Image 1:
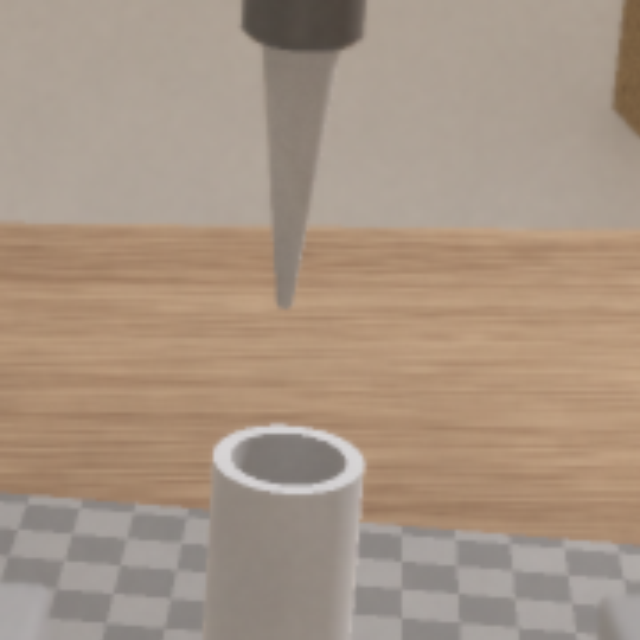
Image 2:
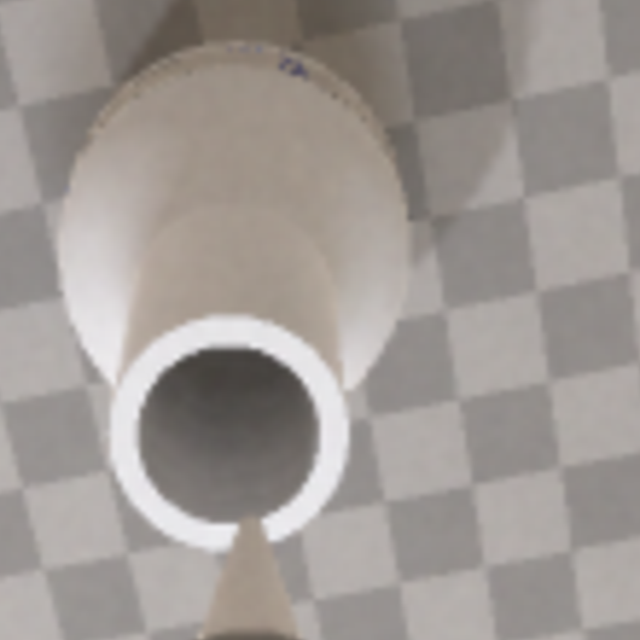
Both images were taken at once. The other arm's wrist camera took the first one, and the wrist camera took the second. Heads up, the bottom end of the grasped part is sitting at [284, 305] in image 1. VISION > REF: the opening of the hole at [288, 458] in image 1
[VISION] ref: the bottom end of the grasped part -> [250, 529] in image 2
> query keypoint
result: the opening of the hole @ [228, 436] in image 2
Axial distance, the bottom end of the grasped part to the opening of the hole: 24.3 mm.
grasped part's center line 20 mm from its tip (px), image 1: [292, 176]
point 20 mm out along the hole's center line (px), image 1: [296, 334]
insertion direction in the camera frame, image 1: [-0.06, 0.96, 0.28]
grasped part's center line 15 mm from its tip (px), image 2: [250, 597]
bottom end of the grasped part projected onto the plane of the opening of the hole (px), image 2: [251, 435]
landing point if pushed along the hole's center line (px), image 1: [274, 456]

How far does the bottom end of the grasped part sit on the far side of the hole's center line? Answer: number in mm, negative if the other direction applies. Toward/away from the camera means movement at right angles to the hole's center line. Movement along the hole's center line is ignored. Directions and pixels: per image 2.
-0.2

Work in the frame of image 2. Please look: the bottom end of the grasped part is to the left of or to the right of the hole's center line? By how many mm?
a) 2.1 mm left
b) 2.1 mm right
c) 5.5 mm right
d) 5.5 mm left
b

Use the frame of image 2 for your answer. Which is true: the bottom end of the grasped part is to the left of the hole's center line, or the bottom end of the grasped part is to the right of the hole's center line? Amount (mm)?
right, 2.1 mm
